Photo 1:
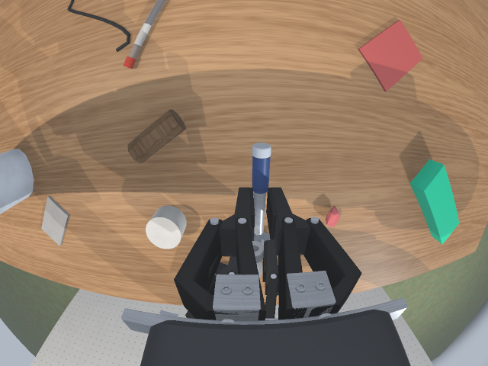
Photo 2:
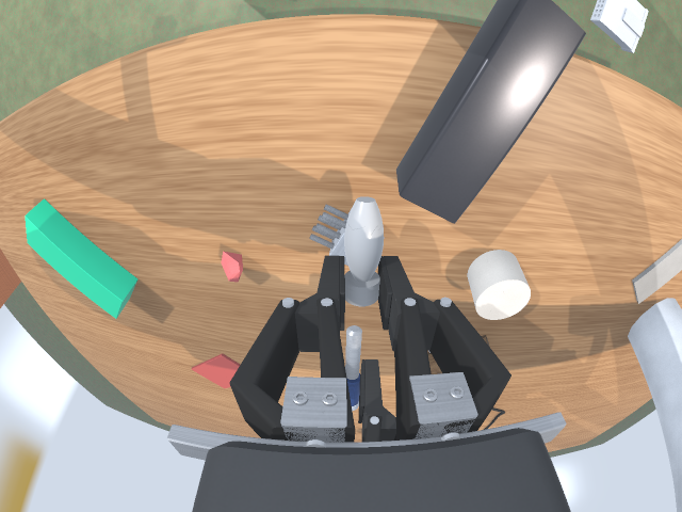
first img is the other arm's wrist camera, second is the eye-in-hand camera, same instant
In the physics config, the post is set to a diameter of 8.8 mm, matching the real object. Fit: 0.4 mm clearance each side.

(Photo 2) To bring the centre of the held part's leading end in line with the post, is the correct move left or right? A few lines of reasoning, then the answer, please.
Leading end at [361, 296], post at [354, 328]
Gap along the axis ≈ 20.8 mm
Pushed straight on, it lands at [359, 326]
Its miss has a component of 4.8 px right
Scale that way ≈ 1.8 px/mm
Offset = 4.8 / 1.8 = 2.7 mm
Answer: Left
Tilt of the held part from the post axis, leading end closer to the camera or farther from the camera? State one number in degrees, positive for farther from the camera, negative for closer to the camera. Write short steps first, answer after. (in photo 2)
If it were straight, the held part would be seen about 54° from end-on
It's seen about 54° from end-on
Its rear end leans 54 - 54 = 0°
Answer: 0
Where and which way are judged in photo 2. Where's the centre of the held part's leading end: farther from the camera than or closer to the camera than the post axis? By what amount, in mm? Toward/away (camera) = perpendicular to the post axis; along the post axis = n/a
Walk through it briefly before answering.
Photo 2: leading end at [361, 296], post at [354, 328]
Photo 1: leading end at [254, 247], post at [258, 232]
Let g be the gap along the axis, d the offset away from photo 2's camera, and s the offset to the right in photo 2
s ≈ 2.7 mm
In photo 2 it looks 16.9 mm out along the axis: 0.74 g + 0.67 d - 0.01 s = 16.9
In photo 1 it looks 13.8 mm out along the axis: 0.73 g - 0.68 d + 0.06 s = 13.8
Solving: g = 20.8 mm, d = 2.3 mm
Answer: 2.3 mm farther
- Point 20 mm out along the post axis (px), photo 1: [257, 248]
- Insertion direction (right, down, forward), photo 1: [0.00, -0.86, -0.50]
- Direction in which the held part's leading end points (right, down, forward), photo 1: [0.00, -0.86, -0.50]
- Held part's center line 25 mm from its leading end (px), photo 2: [363, 253]
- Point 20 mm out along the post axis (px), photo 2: [355, 299]
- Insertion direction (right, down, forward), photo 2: [-0.01, 0.88, 0.48]
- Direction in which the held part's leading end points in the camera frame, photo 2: [-0.01, 0.88, 0.48]
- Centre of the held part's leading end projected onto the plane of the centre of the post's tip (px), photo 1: [254, 231]
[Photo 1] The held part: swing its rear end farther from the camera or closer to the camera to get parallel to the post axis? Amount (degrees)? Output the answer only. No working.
0°
